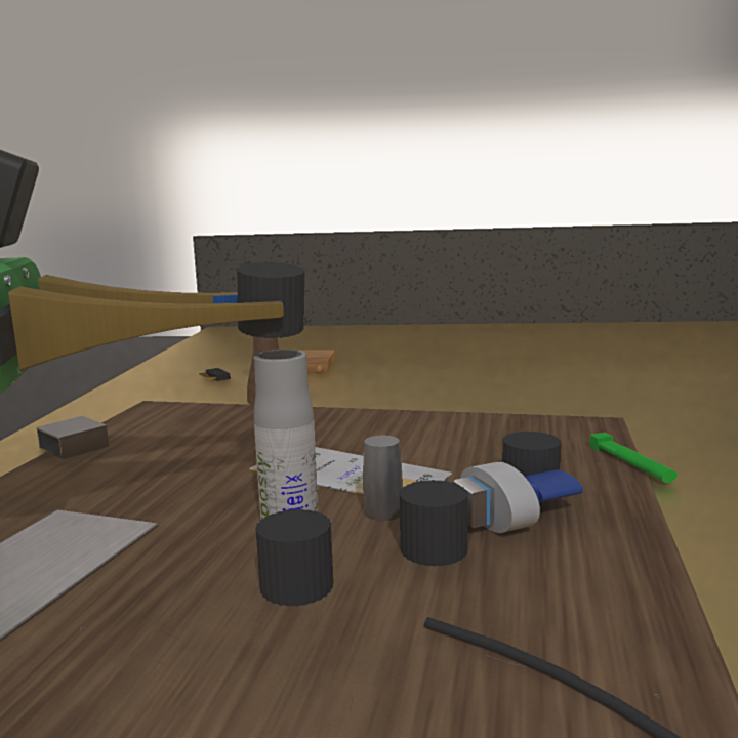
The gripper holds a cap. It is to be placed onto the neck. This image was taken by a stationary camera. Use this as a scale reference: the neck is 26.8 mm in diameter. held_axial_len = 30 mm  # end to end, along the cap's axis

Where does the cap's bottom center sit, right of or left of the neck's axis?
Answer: Left

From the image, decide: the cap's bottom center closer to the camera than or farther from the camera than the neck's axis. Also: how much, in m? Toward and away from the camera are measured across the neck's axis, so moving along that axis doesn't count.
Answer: Hard to tell from this view: probably between 0.0080 m closer and 0.0040 m farther. I'd look again from closer, or from another side.

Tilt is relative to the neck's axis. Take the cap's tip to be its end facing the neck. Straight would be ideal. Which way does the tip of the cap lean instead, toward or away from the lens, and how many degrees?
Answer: Away from the lens, 7.9°

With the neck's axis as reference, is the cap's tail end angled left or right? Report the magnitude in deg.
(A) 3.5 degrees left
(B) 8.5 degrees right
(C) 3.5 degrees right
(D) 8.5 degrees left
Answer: C

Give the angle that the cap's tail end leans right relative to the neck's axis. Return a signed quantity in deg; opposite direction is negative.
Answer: 3.5
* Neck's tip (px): [280, 354]
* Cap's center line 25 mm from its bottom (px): [271, 279]
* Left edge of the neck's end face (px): [254, 355]
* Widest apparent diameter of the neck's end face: 51 px
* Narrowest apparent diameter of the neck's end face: 10 px
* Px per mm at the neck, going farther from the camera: 0.4
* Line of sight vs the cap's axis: 72.5 degrees
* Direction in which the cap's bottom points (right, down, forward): [-0.05, 0.93, 0.35]

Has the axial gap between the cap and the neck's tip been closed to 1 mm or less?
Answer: No
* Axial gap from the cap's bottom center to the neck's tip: 0.0138 m
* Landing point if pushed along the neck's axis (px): [272, 354]
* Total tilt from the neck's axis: 8.6 degrees
